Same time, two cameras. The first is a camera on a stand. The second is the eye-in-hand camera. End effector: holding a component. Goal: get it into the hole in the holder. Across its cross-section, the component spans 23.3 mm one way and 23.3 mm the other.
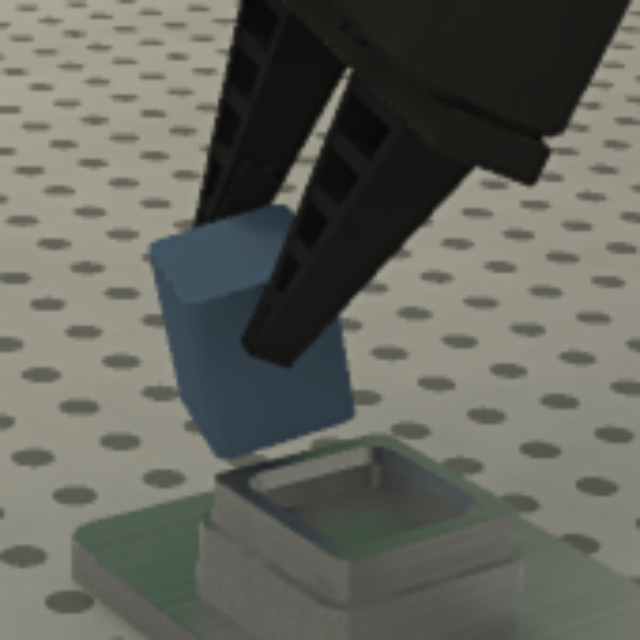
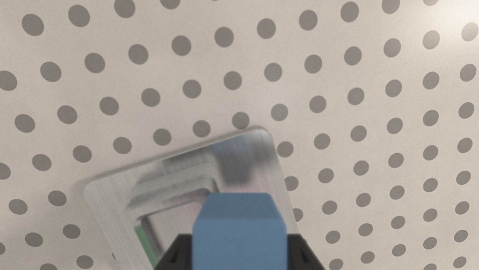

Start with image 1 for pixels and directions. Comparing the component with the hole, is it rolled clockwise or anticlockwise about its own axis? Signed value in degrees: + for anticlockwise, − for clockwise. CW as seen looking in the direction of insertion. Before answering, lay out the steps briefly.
Across its leading end, its midline runs from [197, 429] to [335, 385]
Matched to the hole, that would run from [207, 438] to [324, 376]
So it's rolled about 17° clockwise
Answer: -17
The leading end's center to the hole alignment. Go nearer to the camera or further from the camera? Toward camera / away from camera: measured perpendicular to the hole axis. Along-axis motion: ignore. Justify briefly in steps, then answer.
Image 1: leading end at [266, 406], hole at [364, 493]
Image 2: leading end at [239, 225], hole at [179, 239]
Let g be the gap along the axis, d the offset away from image 1's camera, and s the offset to the right in image 1
s ≈ -15.9 mm
In image 1 it looks 12.4 mm out along the axis: 0.91 g + 0.42 d + 0.01 s = 12.4
In image 2 it looks 19.5 mm across the axis (right is positive): 0.99 d - 0.12 s = 19.5
Solving: g = 5.6 mm, d = 17.8 mm
Answer: nearer
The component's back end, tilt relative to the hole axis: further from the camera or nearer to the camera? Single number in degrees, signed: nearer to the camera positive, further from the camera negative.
9
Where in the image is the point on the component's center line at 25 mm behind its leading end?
[240, 267]
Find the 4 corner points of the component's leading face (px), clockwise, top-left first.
[177, 395], [311, 352], [360, 419], [219, 464]
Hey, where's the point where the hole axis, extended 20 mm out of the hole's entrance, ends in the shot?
[373, 370]
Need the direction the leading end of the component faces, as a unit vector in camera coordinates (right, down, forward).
[0.15, 0.80, 0.58]
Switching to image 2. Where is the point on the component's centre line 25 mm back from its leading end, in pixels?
[239, 260]
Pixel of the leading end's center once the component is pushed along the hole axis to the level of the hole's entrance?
[238, 216]
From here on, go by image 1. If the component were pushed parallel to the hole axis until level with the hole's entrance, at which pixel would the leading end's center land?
[265, 439]
